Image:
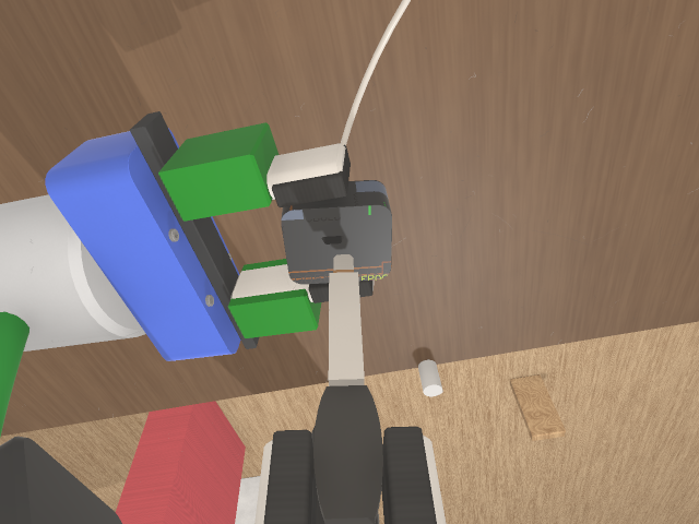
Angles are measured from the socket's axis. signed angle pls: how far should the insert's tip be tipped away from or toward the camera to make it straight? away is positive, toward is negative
+2°
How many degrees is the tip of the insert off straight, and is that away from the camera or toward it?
2°, toward the camera
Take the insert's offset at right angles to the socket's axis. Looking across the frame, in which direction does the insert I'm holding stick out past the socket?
To the right.
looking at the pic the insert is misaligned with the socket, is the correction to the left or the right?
to the left
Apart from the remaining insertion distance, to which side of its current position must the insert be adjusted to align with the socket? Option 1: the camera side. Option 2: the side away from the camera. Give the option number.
1
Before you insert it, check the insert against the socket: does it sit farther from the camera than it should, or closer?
Farther
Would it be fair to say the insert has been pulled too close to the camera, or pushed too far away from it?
pushed
